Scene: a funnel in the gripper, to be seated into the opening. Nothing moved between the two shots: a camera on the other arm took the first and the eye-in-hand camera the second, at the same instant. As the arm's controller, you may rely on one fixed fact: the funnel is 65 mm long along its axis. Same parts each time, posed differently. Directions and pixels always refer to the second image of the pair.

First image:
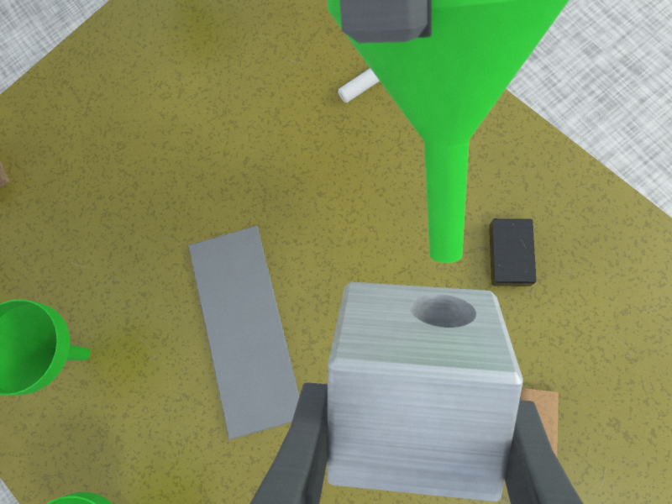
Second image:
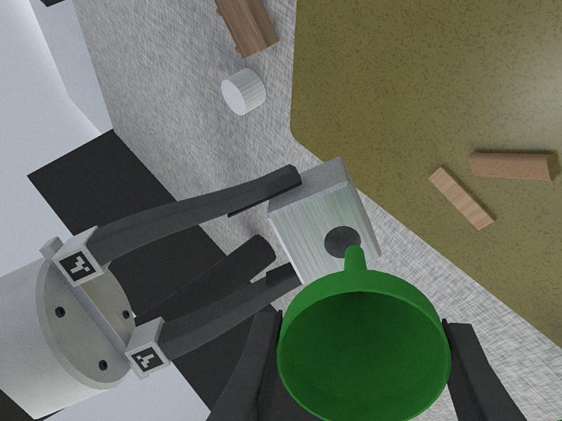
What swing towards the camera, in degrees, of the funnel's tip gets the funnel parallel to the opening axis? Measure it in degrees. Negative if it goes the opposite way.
5
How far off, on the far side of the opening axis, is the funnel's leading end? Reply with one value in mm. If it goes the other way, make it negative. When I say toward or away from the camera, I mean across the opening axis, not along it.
-0.9
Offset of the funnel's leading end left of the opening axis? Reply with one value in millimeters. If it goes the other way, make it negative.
-3.7
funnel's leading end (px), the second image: [354, 253]

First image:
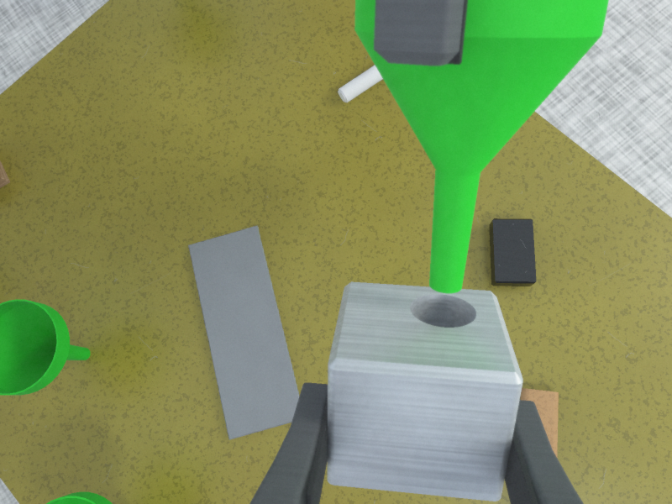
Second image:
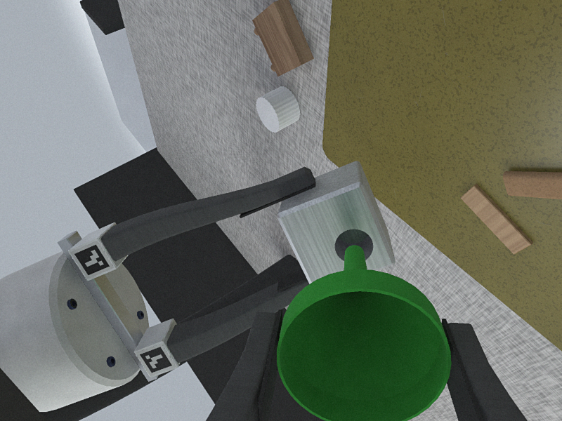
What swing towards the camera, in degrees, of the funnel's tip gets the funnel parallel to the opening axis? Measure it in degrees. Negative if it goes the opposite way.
0
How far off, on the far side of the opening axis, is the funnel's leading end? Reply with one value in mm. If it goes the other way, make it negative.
0.0
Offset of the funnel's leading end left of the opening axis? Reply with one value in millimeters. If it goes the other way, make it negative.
0.0
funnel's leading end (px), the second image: [354, 253]

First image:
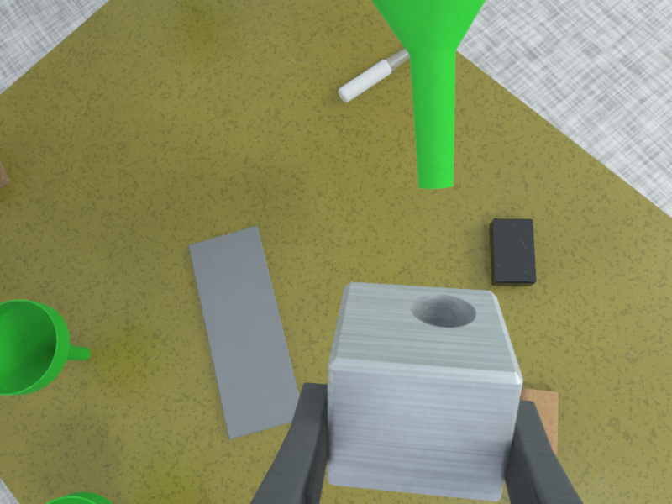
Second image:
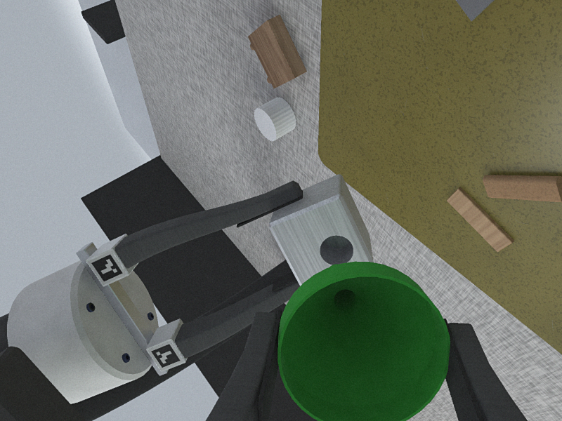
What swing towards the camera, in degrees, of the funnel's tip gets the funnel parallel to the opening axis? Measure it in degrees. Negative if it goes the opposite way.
9
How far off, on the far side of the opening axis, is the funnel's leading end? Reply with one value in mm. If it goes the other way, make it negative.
-4.6
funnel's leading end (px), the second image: [336, 273]
